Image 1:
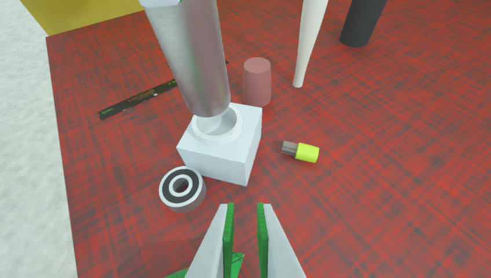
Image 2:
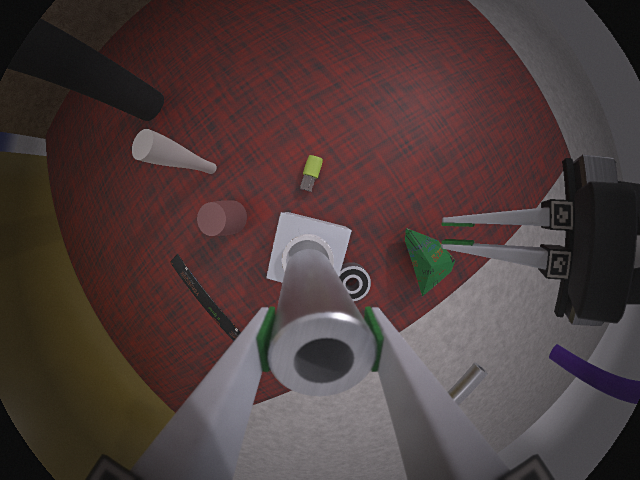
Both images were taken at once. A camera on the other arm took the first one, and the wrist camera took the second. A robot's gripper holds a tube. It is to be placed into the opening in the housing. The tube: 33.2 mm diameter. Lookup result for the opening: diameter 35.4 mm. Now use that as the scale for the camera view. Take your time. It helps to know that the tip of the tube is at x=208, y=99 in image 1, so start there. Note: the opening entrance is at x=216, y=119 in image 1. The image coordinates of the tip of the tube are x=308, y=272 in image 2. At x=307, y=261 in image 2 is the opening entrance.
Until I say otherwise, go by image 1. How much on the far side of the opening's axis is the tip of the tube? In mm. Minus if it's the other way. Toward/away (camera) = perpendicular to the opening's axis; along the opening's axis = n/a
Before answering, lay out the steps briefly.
Image 1: tip at x=208, y=99, opening at x=216, y=119
Image 2: tip at x=308, y=272, opening at x=307, y=261
Let g be the gap along the axis, d the offset away from image 1's camera, and s the offset to the right in image 1
s ≈ -2.5 mm
In image 1 it looks 15.4 mm out along the axis: 0.68 g + 0.74 d + 0.01 s = 15.4
In image 2 it looks 2.6 mm across the axis (right is positive): -0.87 d - 0.5 s = 2.6
Solving: g = 24.4 mm, d = -1.6 mm
So: -1.6

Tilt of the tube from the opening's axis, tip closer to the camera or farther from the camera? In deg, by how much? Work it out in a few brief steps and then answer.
If it were straight, the tube would be seen about 48° from end-on
It's seen about 43° from end-on
Its rear end leans 48 - 43 = 5° closer to the camera, so its tip points farther from the camera
So: farther, 5°
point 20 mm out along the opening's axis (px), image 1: x=212, y=102
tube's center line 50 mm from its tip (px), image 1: x=190, y=37
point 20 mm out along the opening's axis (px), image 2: x=306, y=267
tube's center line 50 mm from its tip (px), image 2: x=313, y=299
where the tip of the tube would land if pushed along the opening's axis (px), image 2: x=310, y=263
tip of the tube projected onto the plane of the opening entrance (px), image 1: x=213, y=121
